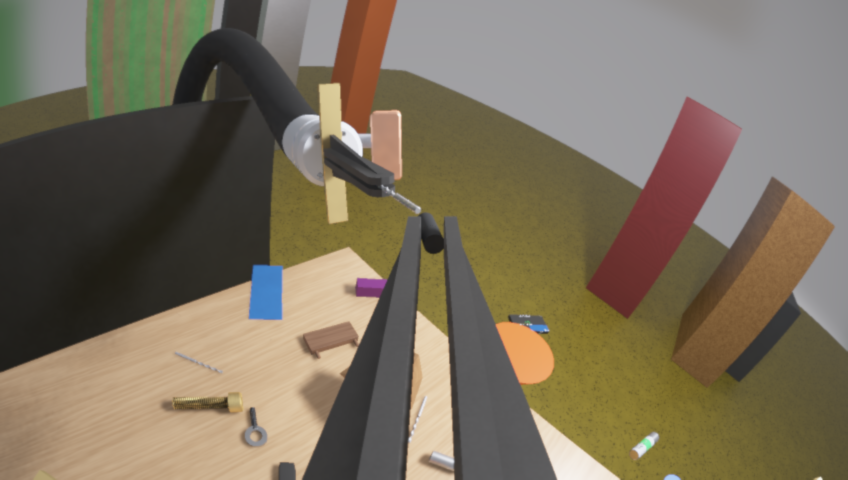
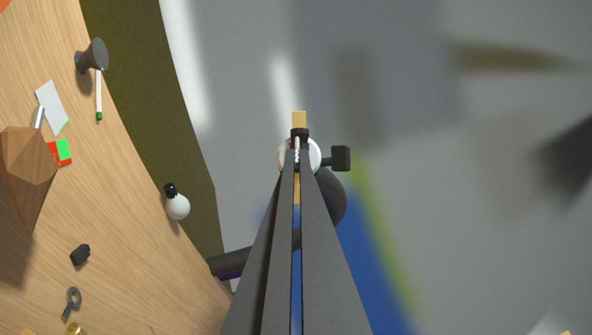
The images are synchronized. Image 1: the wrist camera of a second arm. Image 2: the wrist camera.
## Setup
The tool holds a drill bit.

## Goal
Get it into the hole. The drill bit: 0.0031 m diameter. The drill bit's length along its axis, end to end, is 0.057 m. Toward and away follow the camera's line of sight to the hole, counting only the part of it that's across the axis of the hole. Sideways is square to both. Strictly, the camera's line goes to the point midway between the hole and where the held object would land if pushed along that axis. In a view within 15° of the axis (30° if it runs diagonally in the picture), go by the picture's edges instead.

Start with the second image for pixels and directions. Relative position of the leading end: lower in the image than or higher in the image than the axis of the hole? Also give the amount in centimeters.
0.1 cm lower
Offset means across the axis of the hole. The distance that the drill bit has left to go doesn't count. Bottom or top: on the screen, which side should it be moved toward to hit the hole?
top
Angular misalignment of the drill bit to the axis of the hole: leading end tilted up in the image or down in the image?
Up
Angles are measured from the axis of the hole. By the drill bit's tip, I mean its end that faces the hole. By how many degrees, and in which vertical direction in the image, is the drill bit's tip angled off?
18° up
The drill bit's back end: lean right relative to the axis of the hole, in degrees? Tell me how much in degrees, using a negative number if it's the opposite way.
0
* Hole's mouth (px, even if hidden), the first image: [424, 221]
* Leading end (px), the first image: [417, 210]
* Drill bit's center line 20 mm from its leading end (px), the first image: [400, 199]
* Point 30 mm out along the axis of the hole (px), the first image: [416, 200]
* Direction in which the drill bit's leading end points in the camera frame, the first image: [0.45, 0.36, -0.82]
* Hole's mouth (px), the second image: [297, 137]
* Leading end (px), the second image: [297, 138]
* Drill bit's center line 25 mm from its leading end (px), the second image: [297, 149]
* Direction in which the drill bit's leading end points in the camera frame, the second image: [0.00, -0.39, 0.92]
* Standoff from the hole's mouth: 1.4 cm
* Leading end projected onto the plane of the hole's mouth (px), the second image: [297, 139]
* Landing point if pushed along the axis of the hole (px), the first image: [422, 221]
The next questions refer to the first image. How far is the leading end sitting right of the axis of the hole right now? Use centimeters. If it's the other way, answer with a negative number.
-0.1
